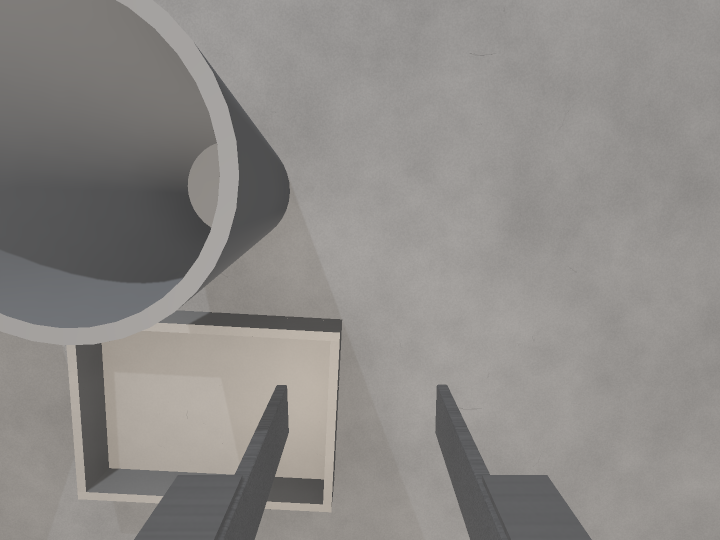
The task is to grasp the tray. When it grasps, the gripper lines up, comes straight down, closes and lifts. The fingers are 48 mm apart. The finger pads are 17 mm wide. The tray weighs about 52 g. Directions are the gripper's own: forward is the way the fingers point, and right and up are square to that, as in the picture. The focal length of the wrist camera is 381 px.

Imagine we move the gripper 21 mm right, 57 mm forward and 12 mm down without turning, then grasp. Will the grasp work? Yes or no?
No

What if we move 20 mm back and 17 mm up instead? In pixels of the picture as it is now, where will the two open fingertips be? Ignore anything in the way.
(272, 388) and (451, 388)

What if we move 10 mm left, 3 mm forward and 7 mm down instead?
(262, 423) and (404, 423)

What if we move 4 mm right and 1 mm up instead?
(300, 405) and (448, 404)

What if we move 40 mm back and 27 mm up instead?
(248, 389) and (475, 388)

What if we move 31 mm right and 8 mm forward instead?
(382, 395) and (520, 395)

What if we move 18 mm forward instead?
(297, 382) and (426, 382)

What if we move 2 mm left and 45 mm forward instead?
(304, 354) and (412, 354)

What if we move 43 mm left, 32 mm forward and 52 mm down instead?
(208, 480) and (318, 480)
